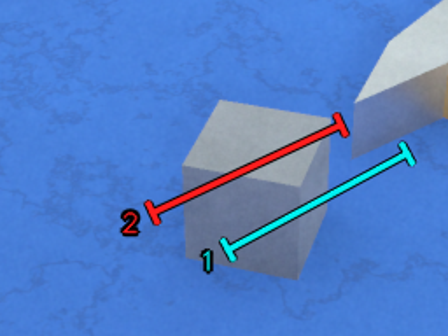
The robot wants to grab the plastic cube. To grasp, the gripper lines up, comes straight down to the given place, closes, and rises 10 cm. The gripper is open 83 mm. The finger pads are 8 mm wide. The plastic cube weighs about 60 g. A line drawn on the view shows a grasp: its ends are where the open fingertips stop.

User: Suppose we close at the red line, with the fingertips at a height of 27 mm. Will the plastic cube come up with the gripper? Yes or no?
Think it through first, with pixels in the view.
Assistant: Open fingertips: (152, 212) and (340, 125)
Way in: clear.
The fingers overlap it by 14 mm from their tips.
Width at the pads: 51 mm
Once gripped, the pads press on it about 15° from head-on.
Weight: about 60 g
Center of mass: (258, 188), 5 mm horizontally from the middle of where it's gripped
The pads can hold that.
Answer: Yes
